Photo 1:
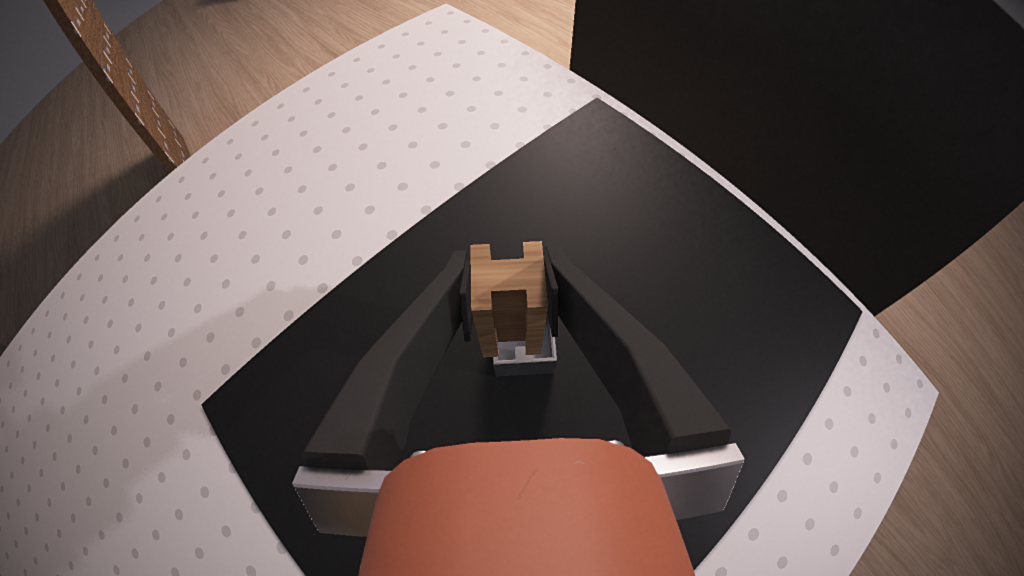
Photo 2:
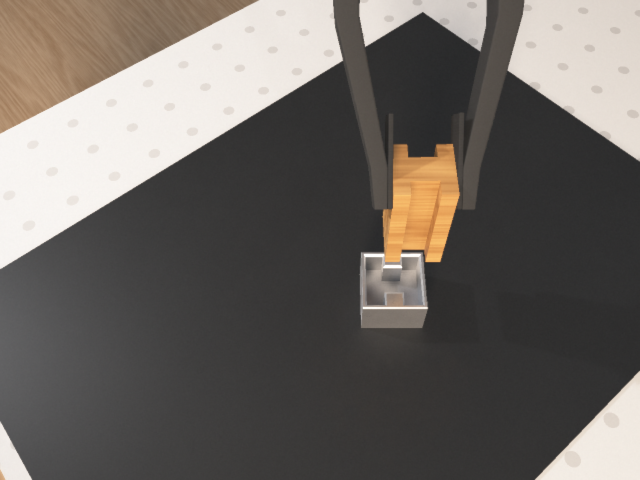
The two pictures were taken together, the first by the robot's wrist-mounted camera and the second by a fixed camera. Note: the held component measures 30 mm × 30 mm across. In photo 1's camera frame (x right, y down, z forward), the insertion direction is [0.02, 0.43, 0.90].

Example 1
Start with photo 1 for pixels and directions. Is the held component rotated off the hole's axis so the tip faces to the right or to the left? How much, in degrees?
0 degrees

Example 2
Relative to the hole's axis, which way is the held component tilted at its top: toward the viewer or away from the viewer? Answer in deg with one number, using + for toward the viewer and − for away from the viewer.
0

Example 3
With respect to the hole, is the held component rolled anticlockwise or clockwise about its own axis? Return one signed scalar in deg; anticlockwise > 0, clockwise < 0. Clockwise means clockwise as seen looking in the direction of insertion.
0

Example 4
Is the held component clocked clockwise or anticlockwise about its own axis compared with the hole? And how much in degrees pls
0 degrees

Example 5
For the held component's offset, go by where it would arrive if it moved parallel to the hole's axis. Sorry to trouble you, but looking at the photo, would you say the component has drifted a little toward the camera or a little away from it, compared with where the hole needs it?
toward
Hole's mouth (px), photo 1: x=523, y=332
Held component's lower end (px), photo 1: x=510, y=329
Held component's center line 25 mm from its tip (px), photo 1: x=509, y=310
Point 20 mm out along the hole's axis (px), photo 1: x=523, y=320
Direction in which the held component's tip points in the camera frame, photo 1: [0.02, 0.43, 0.90]
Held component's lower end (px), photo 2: x=410, y=238
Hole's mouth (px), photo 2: x=393, y=279
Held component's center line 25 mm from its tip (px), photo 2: x=415, y=213
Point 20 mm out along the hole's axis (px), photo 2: x=396, y=262
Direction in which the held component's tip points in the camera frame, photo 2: [0.03, 0.52, 0.85]
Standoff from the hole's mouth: 31.6 mm
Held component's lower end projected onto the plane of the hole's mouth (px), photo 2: x=405, y=266
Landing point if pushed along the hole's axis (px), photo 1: x=511, y=347
